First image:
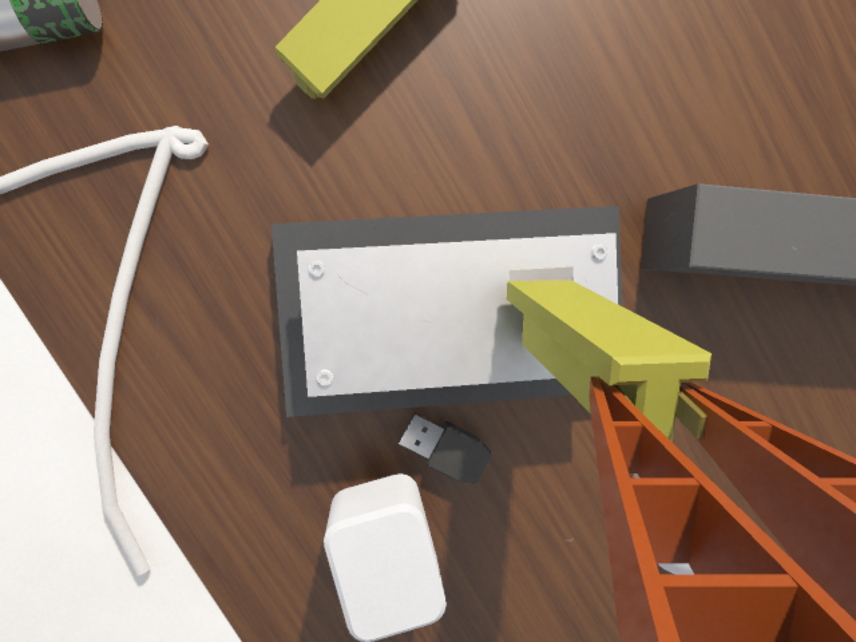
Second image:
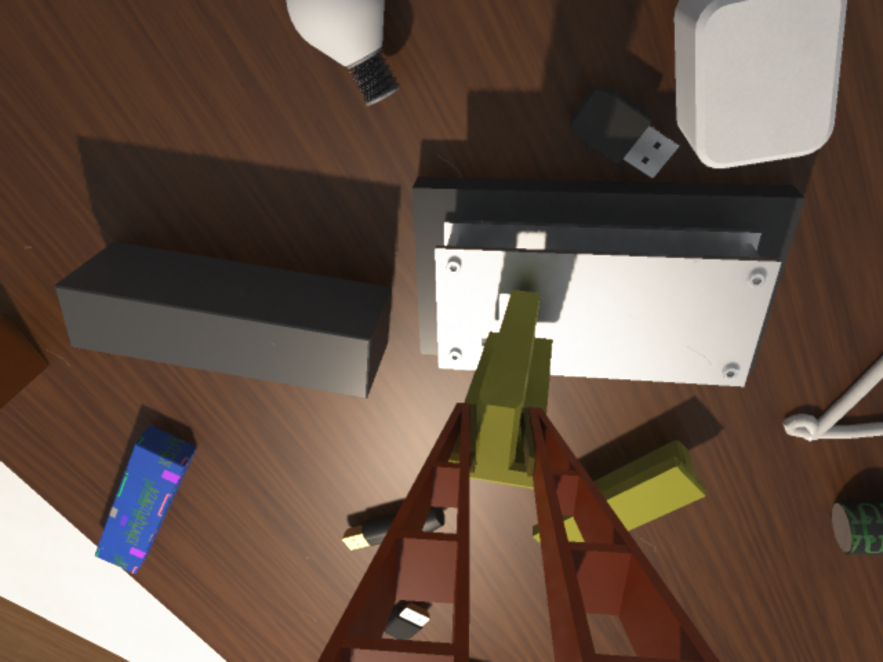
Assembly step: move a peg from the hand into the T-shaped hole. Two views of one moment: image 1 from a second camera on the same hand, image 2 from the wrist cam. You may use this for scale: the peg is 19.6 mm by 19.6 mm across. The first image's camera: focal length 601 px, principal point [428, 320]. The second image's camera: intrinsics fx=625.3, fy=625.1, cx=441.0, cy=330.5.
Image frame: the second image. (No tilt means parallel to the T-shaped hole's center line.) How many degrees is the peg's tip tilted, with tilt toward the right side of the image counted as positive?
3°
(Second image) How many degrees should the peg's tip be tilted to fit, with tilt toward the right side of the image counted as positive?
-3°
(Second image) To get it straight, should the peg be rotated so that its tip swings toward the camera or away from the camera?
Toward the camera
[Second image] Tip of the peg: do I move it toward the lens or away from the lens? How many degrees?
Toward the lens, 11°
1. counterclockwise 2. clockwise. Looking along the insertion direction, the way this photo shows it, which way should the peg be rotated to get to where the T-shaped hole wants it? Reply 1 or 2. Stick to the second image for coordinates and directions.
1
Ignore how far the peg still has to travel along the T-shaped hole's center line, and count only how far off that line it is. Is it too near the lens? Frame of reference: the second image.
Yes
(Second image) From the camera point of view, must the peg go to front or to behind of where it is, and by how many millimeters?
To behind, 2.9 mm
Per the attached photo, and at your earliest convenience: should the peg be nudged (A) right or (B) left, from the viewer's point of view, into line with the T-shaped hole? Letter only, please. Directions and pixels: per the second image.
B
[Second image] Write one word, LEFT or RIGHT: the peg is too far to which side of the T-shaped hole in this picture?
RIGHT
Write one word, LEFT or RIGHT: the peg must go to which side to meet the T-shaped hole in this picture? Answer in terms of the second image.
LEFT
